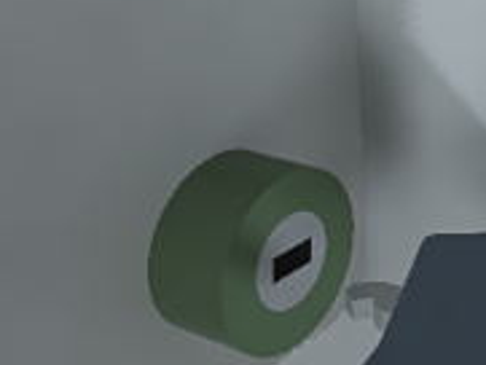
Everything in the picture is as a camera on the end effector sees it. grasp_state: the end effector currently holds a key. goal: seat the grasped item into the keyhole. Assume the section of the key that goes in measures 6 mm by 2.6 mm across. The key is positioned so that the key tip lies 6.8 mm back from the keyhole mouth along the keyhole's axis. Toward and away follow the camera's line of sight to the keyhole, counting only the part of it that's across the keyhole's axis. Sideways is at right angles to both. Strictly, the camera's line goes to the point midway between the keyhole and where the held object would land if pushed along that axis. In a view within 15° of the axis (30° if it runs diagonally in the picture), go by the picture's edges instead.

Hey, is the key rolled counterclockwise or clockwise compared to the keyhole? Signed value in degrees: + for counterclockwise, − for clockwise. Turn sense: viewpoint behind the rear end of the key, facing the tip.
-2
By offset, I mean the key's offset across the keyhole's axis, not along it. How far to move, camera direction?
5.3 mm toward the camera.
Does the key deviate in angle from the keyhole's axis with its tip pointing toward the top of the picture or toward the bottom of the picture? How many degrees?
1° down
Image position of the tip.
(349, 296)
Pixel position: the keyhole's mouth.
(292, 260)
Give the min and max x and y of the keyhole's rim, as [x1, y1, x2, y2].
[271, 236, 311, 284]
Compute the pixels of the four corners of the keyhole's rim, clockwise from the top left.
(271, 259), (310, 236), (311, 261), (272, 284)
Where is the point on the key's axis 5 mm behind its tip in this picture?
(379, 304)
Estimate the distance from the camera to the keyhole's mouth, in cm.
16.4 cm
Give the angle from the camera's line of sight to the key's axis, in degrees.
52
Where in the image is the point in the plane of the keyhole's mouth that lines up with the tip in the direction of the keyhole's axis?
(311, 283)
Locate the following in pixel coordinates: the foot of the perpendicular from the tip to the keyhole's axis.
(330, 272)
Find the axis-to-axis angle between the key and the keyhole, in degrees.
1
